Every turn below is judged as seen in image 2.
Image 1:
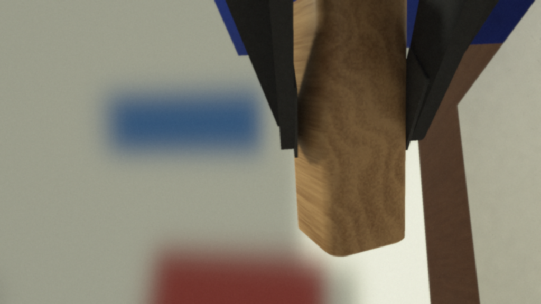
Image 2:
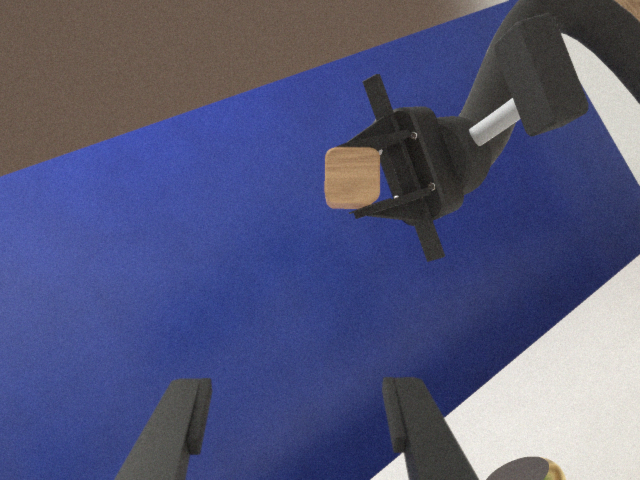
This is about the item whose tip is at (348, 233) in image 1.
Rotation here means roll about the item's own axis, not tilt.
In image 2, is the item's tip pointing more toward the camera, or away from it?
toward
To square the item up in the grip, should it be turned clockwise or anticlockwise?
anticlockwise
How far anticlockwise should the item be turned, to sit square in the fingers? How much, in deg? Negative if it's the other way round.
20
